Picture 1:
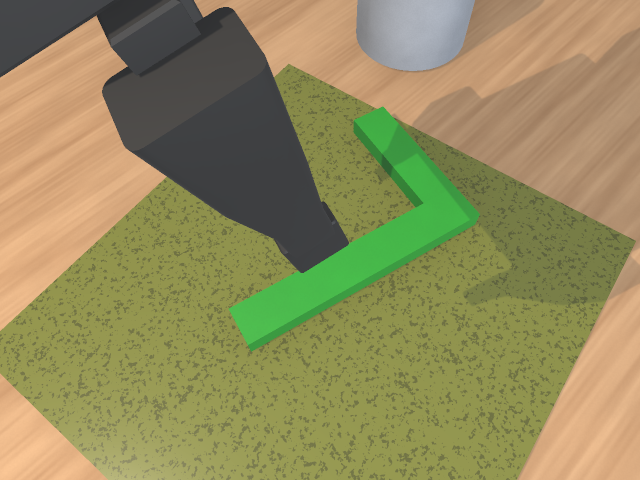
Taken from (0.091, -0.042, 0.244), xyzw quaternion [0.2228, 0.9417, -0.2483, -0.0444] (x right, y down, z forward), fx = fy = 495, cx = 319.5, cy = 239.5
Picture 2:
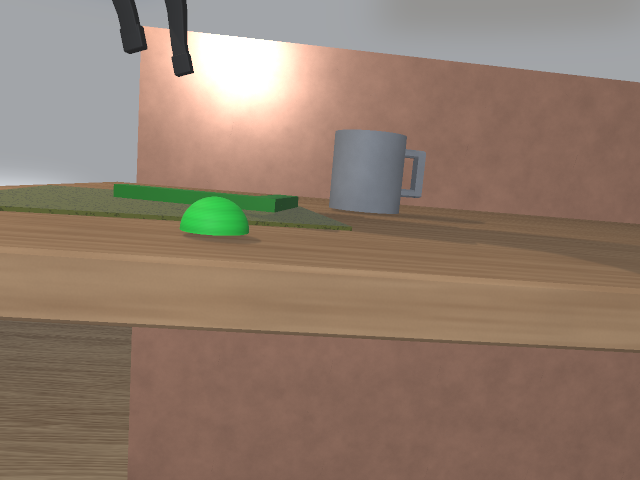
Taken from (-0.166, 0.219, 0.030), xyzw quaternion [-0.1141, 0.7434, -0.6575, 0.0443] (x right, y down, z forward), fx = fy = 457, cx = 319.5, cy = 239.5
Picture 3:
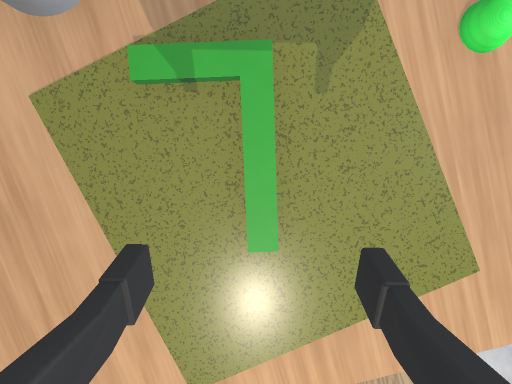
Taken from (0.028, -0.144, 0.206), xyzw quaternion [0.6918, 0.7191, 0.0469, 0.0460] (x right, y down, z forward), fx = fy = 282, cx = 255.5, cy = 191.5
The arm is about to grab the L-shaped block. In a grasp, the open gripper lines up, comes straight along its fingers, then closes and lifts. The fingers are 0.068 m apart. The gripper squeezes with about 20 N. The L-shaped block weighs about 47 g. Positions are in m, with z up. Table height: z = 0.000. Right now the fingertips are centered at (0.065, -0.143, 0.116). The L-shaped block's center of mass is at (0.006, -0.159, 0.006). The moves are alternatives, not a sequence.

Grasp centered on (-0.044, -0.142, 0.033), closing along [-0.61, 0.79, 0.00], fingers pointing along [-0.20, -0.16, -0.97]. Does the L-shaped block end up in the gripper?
No

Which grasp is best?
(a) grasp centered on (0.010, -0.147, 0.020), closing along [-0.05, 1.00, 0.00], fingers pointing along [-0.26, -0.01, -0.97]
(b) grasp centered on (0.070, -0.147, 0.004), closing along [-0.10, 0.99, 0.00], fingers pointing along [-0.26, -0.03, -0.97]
(b)

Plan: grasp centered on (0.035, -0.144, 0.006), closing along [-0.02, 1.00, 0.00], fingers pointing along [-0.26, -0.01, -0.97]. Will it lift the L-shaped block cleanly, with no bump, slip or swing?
Yes.

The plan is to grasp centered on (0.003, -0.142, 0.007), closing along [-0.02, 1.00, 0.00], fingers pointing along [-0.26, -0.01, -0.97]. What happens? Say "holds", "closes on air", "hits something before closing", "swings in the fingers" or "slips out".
holds
